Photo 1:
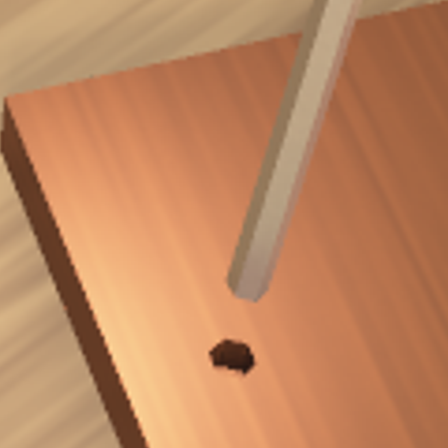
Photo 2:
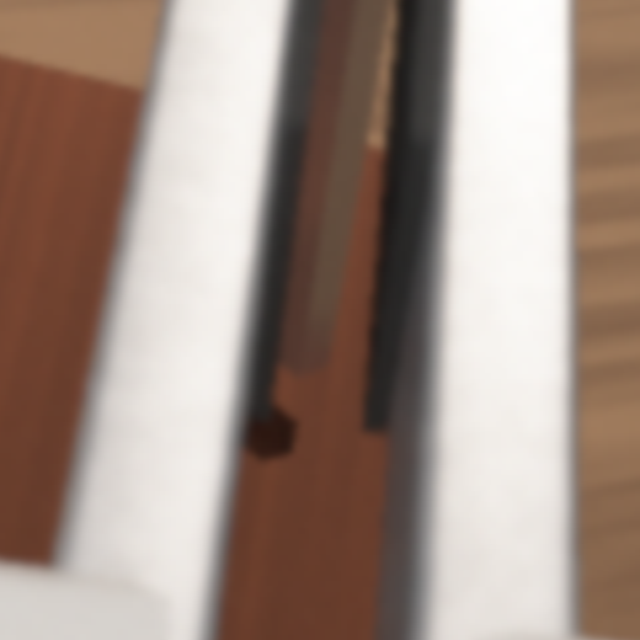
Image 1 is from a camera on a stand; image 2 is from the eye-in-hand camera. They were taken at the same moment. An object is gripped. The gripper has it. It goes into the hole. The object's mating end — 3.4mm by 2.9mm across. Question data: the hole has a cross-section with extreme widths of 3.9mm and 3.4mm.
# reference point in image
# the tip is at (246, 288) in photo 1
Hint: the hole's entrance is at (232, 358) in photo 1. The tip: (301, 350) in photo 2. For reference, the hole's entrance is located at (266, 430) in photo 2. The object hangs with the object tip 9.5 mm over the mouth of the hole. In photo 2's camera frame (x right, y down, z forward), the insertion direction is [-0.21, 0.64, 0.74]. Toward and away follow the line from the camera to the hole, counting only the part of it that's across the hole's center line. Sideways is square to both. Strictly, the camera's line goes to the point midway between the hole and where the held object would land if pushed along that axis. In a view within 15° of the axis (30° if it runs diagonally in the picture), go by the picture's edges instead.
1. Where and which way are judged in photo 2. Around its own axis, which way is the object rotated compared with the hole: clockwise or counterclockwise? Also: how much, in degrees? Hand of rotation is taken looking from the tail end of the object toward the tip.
counterclockwise, 2 deg
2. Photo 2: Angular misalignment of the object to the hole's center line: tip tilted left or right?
right
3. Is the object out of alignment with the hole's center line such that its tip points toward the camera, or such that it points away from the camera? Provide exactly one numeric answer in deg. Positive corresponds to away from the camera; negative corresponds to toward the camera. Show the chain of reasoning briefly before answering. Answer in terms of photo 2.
If it were straight, the object would be seen about 32° from end-on
It's seen about 25° from end-on
Its tail end leans 32 - 25 = 7° toward the camera, so its tip points away from the camera
Final answer: 7
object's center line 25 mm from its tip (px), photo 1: (318, 58)
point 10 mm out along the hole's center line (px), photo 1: (246, 286)
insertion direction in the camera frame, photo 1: [-0.01, 0.69, 0.72]
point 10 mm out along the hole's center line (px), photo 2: (306, 342)
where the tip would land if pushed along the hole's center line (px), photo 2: (263, 433)
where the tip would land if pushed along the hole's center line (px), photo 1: (232, 356)
